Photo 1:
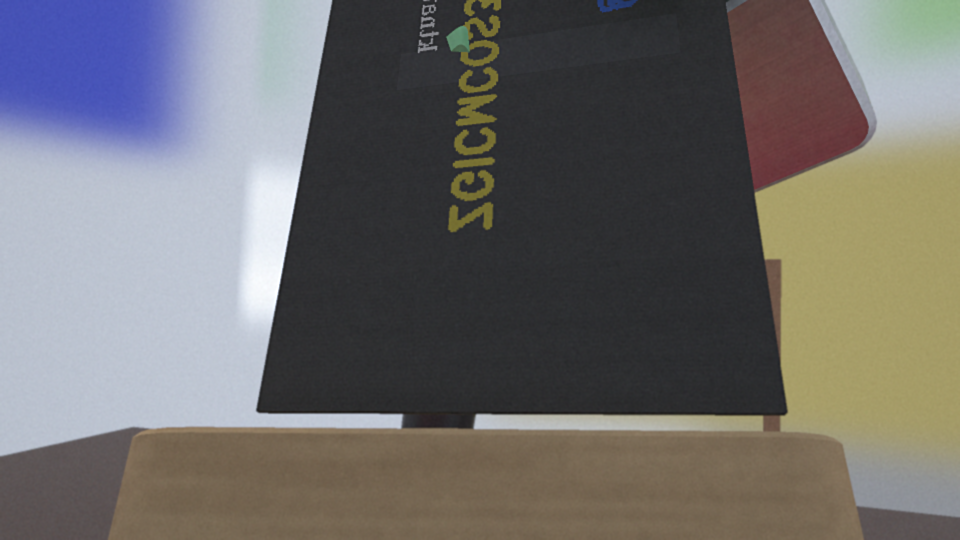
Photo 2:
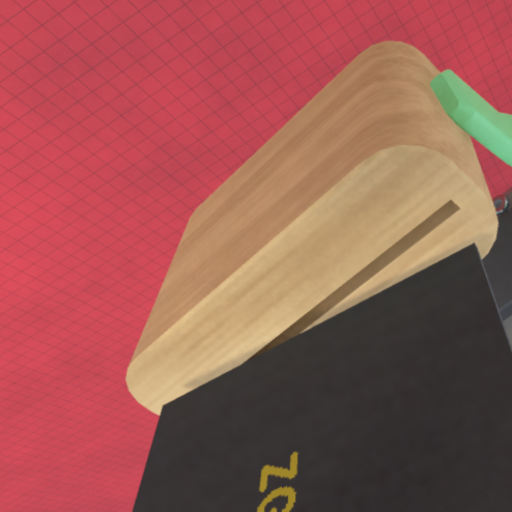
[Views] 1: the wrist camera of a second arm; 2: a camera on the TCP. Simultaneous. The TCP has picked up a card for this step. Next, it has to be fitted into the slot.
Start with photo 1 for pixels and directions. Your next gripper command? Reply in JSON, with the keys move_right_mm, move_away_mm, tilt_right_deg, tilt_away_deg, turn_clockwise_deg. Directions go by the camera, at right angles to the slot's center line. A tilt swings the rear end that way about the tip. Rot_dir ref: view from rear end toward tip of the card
{"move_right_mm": 0.3, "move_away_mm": 0.0, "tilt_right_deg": -2, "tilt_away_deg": 1, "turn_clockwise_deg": -12}
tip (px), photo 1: [494, 414]
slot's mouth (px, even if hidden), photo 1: [497, 445]
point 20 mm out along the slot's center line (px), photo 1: [497, 260]
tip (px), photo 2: [311, 329]
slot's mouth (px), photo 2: [314, 314]
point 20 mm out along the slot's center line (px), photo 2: [304, 424]
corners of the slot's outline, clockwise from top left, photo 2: [193, 401], [449, 200], [458, 210], [203, 407]
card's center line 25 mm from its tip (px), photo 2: [305, 481]
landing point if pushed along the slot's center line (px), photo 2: [312, 315]
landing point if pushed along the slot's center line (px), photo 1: [494, 445]
